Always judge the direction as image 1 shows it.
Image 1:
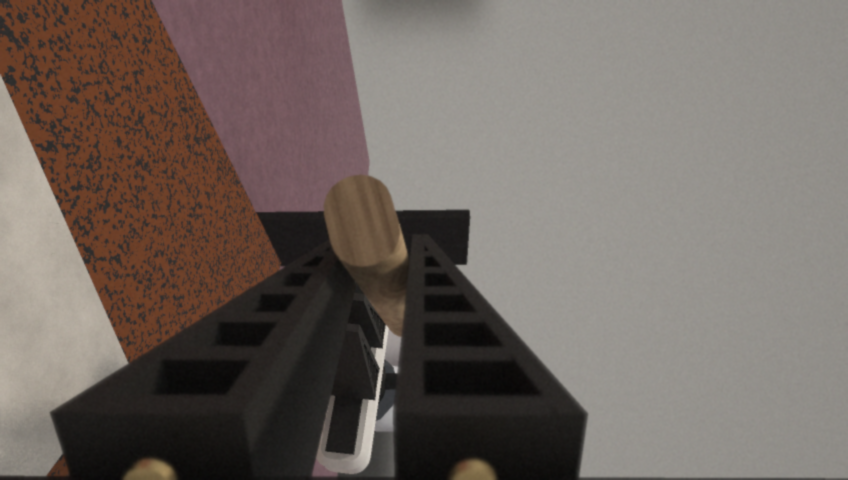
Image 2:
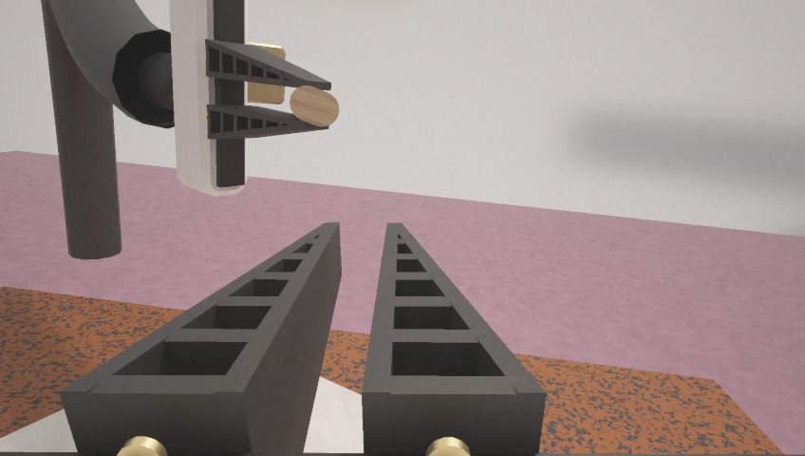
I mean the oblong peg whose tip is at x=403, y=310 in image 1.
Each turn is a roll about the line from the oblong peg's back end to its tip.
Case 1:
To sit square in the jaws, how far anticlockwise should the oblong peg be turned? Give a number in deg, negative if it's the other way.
-16
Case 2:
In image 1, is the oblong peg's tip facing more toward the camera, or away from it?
Away
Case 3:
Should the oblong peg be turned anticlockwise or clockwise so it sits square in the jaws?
Clockwise
